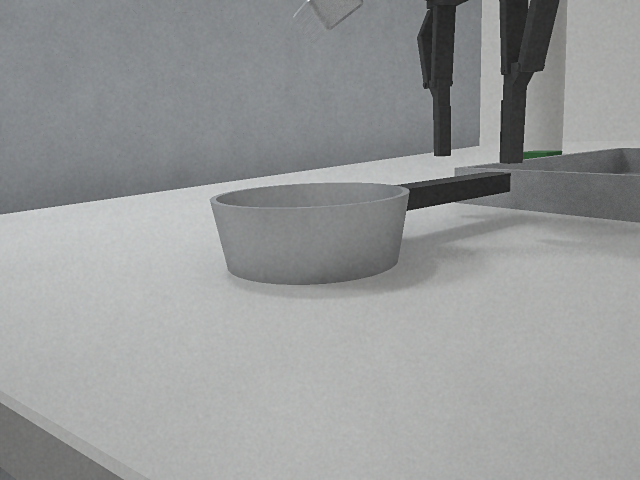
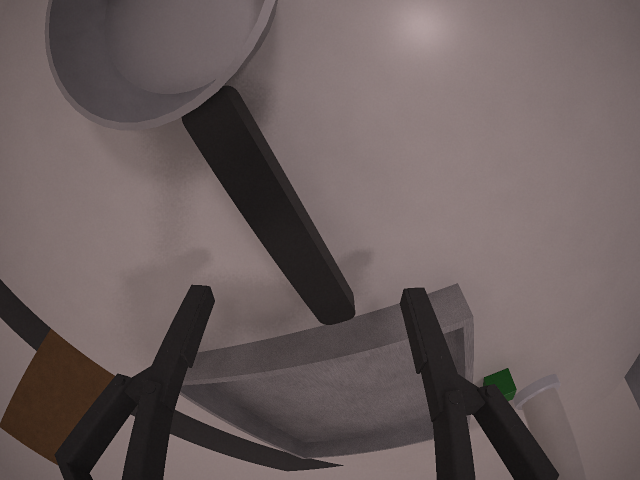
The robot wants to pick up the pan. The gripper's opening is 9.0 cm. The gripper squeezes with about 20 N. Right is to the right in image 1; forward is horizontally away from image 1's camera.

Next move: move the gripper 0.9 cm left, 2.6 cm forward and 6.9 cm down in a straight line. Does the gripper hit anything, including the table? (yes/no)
yes
